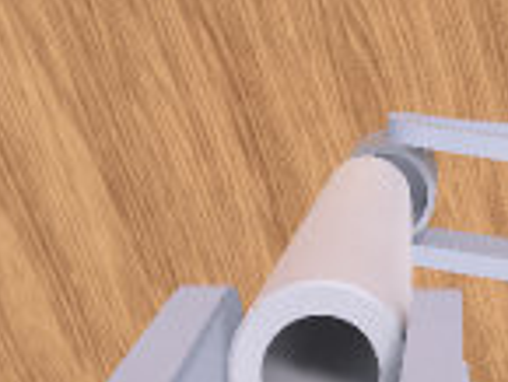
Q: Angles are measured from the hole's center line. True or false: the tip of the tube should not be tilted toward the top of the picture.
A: False
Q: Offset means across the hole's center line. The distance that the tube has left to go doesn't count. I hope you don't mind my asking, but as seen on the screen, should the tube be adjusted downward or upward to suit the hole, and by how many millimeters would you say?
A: Downward, 1.8 mm
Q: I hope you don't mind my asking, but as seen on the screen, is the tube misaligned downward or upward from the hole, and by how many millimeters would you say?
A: Upward, 1.8 mm
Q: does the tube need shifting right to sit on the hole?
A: yes
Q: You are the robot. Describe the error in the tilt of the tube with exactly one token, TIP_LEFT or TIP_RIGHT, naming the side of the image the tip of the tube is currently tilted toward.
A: TIP_LEFT
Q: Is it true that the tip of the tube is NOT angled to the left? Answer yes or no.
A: no
